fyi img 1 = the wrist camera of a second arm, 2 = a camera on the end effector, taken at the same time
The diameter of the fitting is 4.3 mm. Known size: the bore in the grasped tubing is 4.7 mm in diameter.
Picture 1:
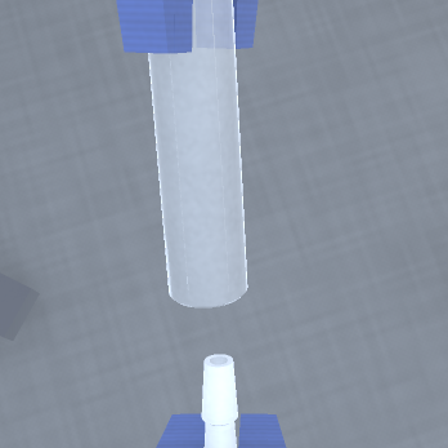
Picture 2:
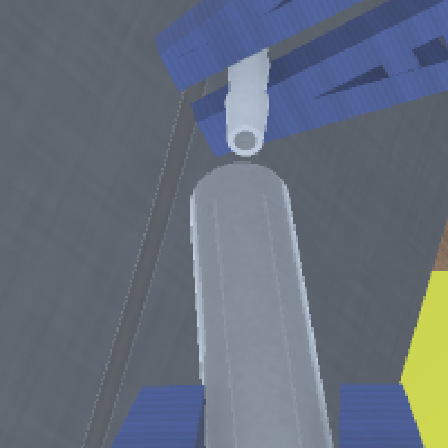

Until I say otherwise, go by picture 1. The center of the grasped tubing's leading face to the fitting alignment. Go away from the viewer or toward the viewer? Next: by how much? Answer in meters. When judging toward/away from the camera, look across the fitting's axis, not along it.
Toward, 0.0009 m
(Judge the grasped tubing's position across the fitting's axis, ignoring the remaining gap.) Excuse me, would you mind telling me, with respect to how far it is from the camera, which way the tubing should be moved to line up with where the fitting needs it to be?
Nearer the camera
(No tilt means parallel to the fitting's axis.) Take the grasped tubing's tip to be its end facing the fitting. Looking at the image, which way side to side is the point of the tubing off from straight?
Right
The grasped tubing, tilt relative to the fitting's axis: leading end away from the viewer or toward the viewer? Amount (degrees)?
Away, 5°
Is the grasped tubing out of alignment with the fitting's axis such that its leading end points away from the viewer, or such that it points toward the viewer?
Away
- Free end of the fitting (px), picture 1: (218, 360)
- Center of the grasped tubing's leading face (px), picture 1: (208, 290)
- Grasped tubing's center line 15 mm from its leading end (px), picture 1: (199, 164)
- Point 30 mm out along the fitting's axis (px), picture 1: (213, 98)
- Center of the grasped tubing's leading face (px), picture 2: (239, 202)
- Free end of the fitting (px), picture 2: (245, 140)
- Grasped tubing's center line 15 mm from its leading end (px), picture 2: (252, 309)
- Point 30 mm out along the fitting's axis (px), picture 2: (236, 355)
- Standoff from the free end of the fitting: 0.0081 m
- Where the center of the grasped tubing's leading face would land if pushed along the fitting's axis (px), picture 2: (242, 152)
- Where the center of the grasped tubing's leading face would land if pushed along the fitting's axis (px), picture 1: (210, 357)
